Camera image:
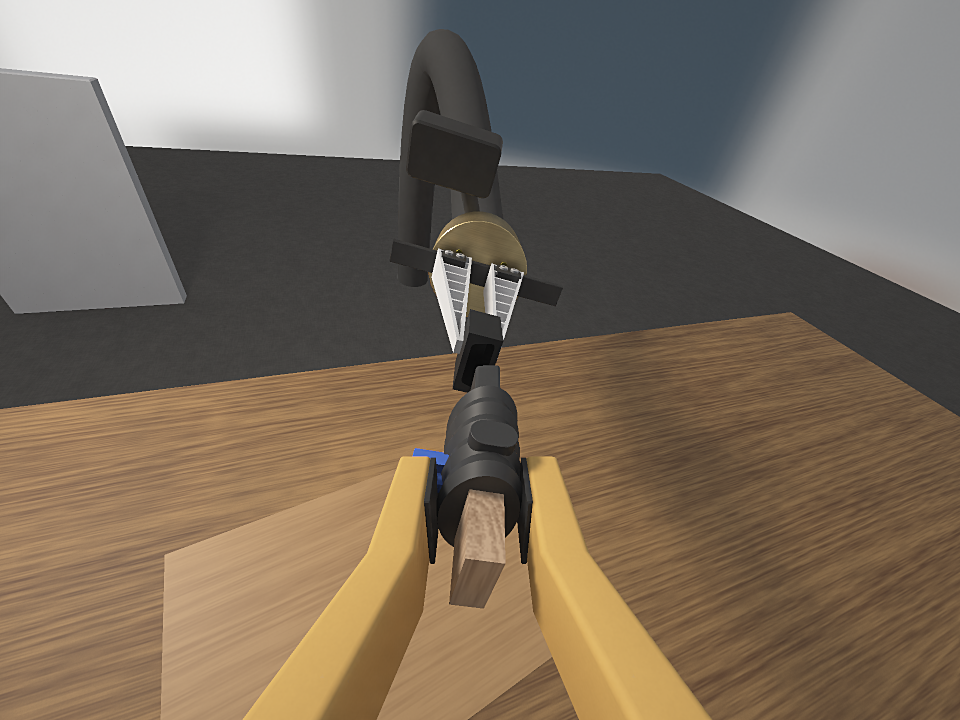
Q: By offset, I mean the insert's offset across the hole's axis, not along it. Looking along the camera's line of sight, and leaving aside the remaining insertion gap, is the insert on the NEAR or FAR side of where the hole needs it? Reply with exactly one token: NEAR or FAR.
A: NEAR
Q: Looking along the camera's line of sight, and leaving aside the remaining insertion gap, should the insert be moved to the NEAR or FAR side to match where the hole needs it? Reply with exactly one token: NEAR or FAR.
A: FAR
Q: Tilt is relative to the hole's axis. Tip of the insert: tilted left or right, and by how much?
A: Right by 2°
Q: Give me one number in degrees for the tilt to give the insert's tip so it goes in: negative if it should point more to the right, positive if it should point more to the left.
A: +2°
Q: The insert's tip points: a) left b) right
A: b
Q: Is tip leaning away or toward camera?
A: toward
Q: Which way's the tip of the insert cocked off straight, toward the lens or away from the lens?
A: Toward
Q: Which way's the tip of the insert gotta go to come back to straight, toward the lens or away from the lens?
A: Away
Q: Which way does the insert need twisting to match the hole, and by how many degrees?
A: Clockwise, 4°
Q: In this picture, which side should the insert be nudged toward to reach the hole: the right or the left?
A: It should be nudged toward the left.
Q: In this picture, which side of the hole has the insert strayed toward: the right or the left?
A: It has strayed toward the right.
